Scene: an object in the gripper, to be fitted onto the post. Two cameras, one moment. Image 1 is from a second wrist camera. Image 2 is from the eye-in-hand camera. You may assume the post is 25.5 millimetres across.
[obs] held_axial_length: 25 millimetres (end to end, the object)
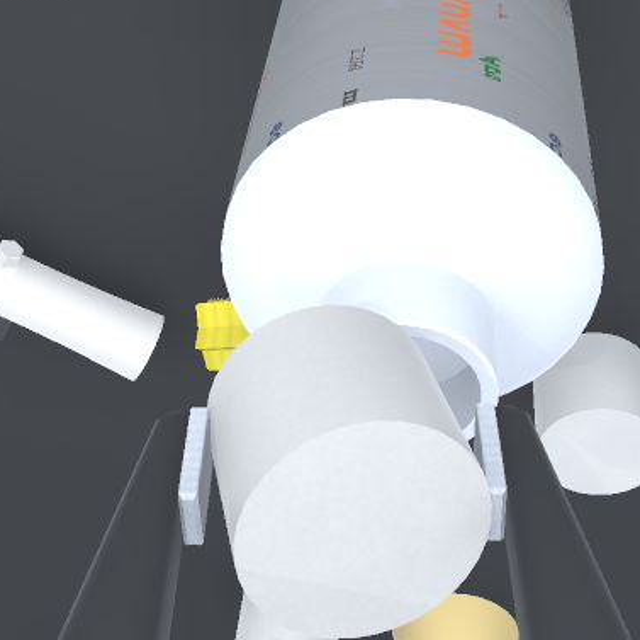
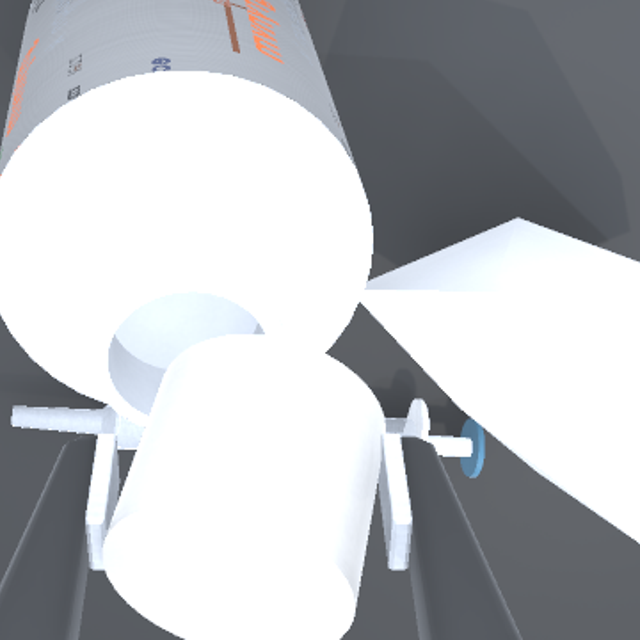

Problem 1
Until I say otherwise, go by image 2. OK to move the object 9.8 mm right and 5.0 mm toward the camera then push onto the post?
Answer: No. That move goes the wrong way. Swing the object's back end 19° right and 10° toward the camera, pivoting on its leading end. Move the object 9.8 mm left and 5.0 mm toward the camera. Then guide it straight on.
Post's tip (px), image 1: [402, 393]
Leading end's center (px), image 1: [319, 404]
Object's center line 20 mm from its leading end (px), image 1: [355, 505]
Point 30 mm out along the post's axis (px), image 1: [390, 590]
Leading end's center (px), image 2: [272, 412]
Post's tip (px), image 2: [188, 359]
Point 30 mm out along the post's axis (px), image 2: [200, 529]
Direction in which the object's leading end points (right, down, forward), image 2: [0.22, -0.62, 0.75]
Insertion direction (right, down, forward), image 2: [-0.09, -0.46, 0.88]
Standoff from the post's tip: 6.5 mm
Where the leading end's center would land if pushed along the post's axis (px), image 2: [267, 380]
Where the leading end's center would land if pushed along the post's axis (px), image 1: [324, 367]
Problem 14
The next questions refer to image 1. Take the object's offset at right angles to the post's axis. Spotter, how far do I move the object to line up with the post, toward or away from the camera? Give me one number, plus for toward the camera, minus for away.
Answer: -3.3 mm
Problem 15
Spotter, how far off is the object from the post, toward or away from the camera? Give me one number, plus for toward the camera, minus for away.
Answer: +3.3 mm
